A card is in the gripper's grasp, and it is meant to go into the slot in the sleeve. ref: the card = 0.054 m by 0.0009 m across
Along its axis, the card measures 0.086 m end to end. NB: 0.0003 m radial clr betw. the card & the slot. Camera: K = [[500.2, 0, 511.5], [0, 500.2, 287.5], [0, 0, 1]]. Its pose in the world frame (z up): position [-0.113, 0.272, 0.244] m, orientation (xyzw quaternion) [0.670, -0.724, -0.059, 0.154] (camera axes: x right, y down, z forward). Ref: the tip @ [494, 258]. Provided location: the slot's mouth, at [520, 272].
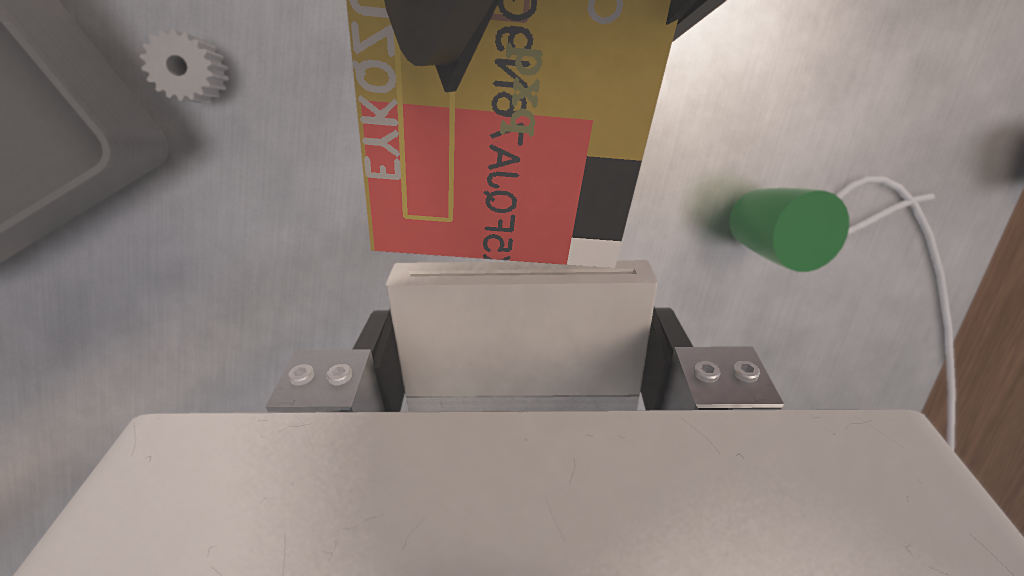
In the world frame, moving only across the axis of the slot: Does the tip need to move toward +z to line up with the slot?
no
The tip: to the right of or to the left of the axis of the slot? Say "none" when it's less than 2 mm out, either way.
left
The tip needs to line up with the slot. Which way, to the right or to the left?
right
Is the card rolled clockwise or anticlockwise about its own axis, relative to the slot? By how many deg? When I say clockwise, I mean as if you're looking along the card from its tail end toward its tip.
anticlockwise, 1 degree
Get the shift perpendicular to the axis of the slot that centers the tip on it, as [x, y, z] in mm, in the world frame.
[1.7, -7.1, -6.9]
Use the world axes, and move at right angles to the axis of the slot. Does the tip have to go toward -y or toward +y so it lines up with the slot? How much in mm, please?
-y, 7 mm
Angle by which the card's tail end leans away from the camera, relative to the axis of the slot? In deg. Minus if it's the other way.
-5
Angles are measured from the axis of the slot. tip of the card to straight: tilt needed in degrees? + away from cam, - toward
-5°
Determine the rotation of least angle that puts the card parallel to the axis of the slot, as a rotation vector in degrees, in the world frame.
[-1, 6, 5]
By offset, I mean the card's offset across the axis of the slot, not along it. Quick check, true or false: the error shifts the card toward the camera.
True
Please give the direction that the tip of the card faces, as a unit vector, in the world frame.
[-0.93, 0.09, -0.35]
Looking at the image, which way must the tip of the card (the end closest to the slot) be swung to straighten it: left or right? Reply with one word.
right
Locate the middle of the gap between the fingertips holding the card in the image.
[521, 23]
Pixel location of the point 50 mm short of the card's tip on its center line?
[514, 2]
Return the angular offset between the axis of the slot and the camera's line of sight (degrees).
60 degrees
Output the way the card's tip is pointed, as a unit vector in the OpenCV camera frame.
[-0.09, 0.80, 0.60]
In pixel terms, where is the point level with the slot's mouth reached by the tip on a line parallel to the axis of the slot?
[495, 290]
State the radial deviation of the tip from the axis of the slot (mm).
10 mm
